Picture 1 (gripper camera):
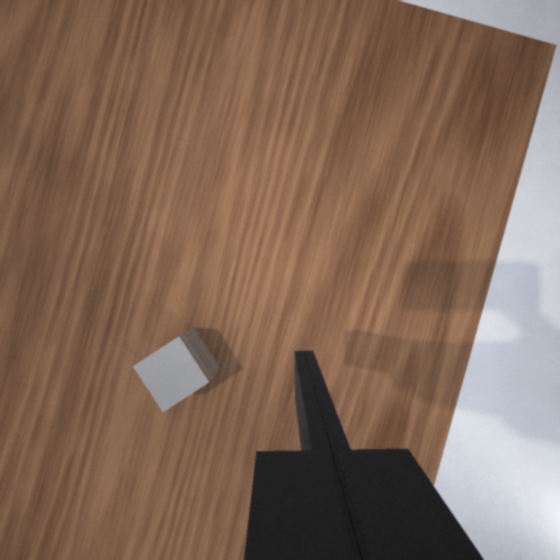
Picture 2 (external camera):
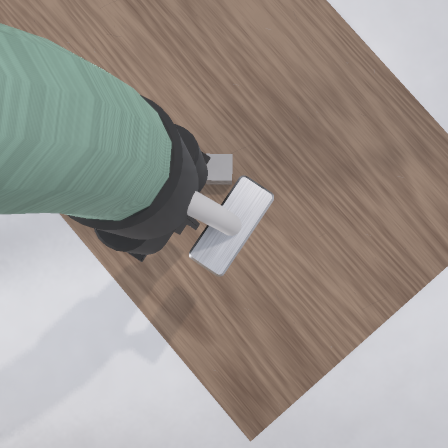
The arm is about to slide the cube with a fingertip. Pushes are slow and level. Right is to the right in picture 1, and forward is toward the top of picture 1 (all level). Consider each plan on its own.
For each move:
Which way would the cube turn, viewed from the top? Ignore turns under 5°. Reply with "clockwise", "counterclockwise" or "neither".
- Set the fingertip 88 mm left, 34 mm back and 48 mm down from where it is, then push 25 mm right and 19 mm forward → counterclockwise
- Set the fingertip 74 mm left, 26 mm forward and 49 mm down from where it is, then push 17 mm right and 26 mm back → clockwise
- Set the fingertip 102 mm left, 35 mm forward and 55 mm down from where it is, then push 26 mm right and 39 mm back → counterclockwise
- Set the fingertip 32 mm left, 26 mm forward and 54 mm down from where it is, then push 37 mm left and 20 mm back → counterclockwise
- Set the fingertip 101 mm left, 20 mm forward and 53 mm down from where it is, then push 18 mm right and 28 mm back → counterclockwise
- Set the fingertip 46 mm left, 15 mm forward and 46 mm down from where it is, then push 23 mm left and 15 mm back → counterclockwise
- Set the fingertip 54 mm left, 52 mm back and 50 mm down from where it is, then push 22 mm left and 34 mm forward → clockwise
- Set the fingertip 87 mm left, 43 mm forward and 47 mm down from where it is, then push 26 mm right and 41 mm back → clockwise
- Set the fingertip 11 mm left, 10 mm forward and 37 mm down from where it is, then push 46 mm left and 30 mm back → clockwise
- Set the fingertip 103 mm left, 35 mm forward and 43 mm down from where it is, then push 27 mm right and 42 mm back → counterclockwise
